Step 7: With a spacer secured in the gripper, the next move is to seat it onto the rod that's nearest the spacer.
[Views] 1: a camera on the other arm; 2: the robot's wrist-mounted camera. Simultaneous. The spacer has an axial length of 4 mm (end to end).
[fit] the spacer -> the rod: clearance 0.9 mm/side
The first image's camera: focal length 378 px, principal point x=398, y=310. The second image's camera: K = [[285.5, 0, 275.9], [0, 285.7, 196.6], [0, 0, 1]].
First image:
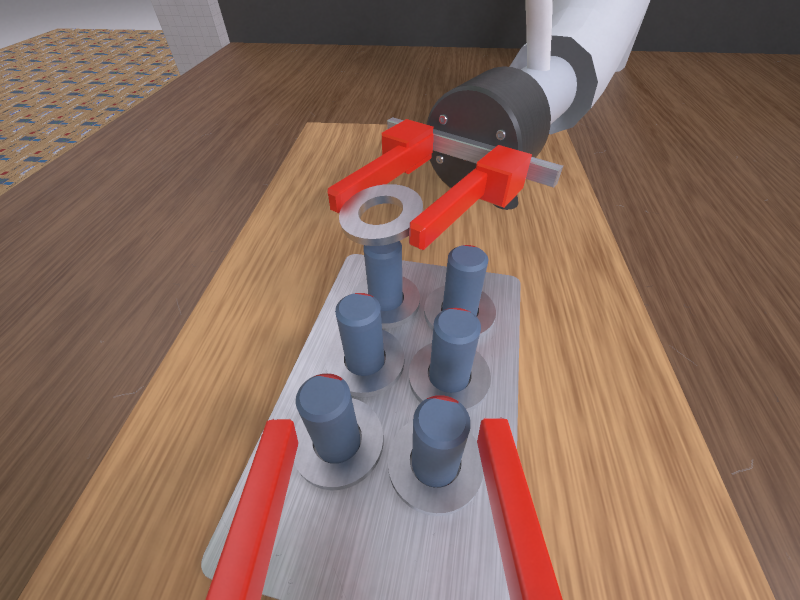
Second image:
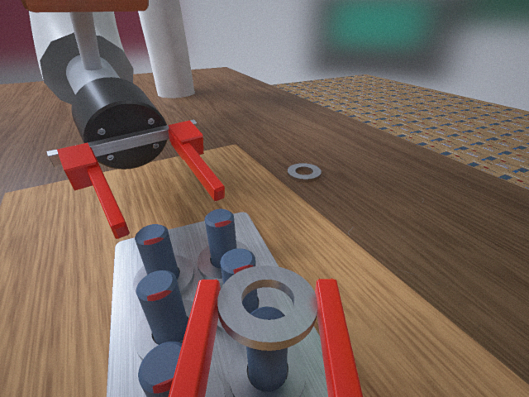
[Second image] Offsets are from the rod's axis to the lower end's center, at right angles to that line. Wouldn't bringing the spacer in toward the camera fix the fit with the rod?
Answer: No
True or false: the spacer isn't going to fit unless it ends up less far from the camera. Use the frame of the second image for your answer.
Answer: False
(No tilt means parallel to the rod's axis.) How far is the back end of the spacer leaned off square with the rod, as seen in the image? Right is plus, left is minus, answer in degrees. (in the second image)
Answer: 4°
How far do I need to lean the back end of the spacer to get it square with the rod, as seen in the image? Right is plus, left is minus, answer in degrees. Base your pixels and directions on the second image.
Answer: -4°
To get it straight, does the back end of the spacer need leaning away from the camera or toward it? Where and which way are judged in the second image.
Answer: Toward the camera
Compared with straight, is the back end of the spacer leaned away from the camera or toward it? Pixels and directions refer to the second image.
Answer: Away from the camera
